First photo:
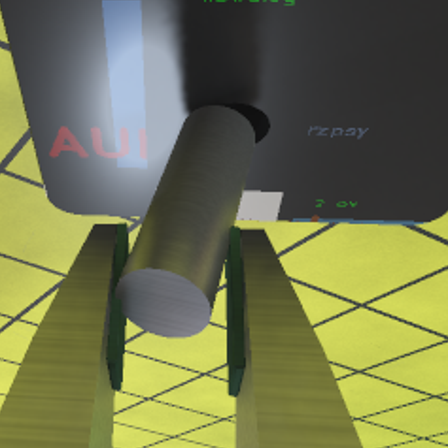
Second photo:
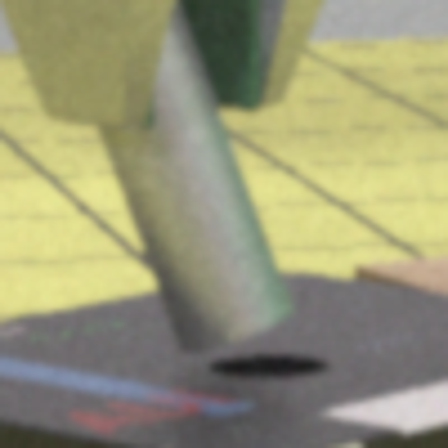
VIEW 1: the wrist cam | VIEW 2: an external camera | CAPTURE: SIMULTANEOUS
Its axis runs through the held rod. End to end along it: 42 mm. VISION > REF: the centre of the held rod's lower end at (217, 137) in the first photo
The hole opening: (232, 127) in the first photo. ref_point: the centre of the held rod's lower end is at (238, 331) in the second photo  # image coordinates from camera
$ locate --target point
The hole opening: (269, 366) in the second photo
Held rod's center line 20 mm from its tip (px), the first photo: (195, 205)
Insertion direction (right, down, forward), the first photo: [0.08, -0.80, 0.60]
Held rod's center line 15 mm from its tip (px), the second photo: (192, 209)
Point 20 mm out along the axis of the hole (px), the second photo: (269, 194)
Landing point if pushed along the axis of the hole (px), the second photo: (238, 367)
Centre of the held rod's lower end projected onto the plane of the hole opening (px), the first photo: (217, 119)
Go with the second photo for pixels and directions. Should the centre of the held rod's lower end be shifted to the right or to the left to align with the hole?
Right
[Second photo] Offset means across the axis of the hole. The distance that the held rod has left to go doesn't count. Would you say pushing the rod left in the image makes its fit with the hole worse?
Yes
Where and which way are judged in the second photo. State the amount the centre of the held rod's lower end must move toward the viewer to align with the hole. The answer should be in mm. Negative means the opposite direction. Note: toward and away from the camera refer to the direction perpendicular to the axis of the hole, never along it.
-0.6
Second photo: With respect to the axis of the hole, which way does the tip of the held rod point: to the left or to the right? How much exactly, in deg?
20° right
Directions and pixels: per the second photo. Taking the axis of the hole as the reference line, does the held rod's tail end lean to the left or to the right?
Left
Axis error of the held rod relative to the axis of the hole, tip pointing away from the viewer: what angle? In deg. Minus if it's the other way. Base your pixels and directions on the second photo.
-2
